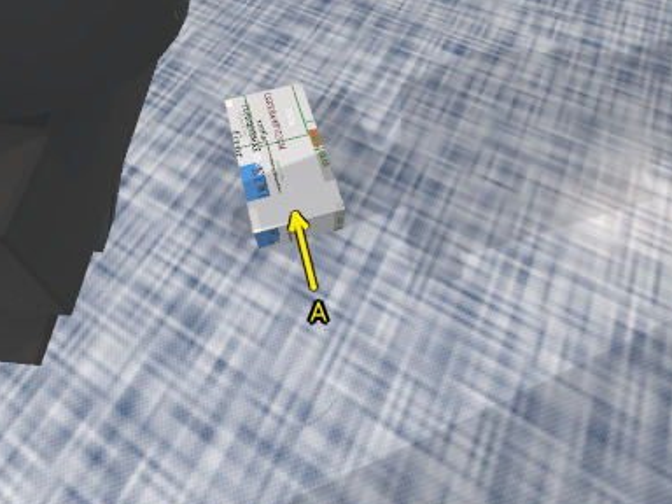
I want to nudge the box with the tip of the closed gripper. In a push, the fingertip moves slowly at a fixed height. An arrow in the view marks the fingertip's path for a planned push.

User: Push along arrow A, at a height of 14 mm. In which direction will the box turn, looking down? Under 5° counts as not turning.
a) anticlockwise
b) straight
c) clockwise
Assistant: b
